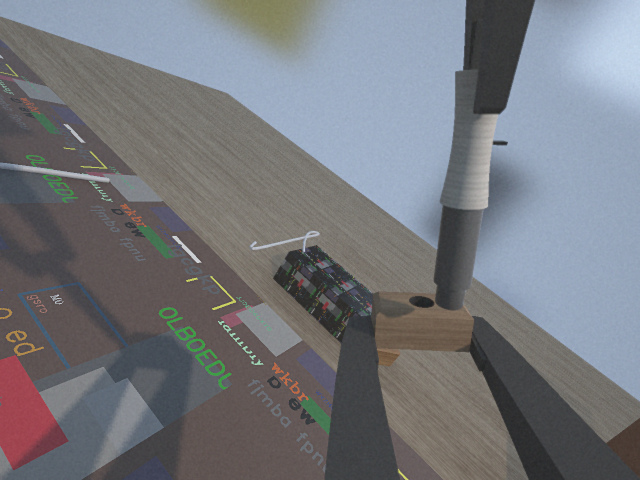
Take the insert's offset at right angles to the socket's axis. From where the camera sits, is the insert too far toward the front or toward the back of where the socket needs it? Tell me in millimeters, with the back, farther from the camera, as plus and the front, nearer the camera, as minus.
-12 mm
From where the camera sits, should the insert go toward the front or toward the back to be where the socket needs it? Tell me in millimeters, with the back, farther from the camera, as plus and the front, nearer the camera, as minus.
+12 mm
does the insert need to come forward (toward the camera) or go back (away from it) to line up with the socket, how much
back, 12 mm
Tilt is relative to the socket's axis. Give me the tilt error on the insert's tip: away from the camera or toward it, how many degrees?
Away from the camera, 2°
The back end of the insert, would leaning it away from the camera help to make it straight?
Yes
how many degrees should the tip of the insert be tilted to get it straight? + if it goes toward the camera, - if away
+2°
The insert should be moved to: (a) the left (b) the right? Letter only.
a
